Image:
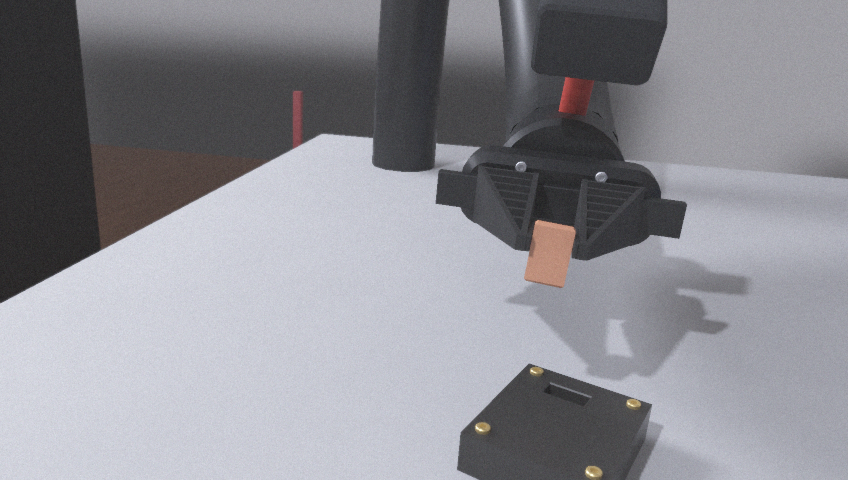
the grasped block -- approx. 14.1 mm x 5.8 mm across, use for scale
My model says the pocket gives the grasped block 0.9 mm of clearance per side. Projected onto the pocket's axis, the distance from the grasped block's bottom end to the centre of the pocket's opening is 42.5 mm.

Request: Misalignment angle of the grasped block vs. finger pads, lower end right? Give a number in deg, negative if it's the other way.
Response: -3
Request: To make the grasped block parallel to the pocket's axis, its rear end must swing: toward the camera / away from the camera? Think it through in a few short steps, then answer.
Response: If it were straight, the grasped block would be seen about 69° from end-on
It's seen about 75° from end-on
Its rear end leans 75 - 69 = 6° away from the camera, so its lower end points toward the camera
Answer: toward
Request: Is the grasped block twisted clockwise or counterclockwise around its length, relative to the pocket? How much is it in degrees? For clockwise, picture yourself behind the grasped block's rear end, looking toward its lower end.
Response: 19° counterclockwise
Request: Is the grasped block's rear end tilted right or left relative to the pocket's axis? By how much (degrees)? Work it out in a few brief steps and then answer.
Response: Lower end at (543, 282)
20 mm back along its center line: (554, 228)
If it were straight, that would be at (550, 229)
The difference has a component of 4.1 px right
At about 2.92 px/mm, that's 4.1 / 2.92 = 1.4 mm
Its rear end leans asin(1.4 / 20) = 4° that way, so its lower end points left
Answer: 4° right
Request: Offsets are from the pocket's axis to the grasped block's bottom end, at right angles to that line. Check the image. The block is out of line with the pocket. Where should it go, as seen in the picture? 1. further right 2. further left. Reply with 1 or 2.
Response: 1
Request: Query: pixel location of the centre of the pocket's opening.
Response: (566, 394)
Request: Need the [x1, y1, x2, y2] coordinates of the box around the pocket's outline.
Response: [542, 382, 590, 405]
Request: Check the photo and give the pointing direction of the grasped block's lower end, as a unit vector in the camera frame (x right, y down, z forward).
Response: [-0.16, 0.96, 0.22]
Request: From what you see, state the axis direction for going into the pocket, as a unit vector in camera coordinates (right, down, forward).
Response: [-0.06, 0.95, 0.31]
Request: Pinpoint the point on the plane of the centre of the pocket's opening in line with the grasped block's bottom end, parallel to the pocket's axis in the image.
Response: (529, 386)
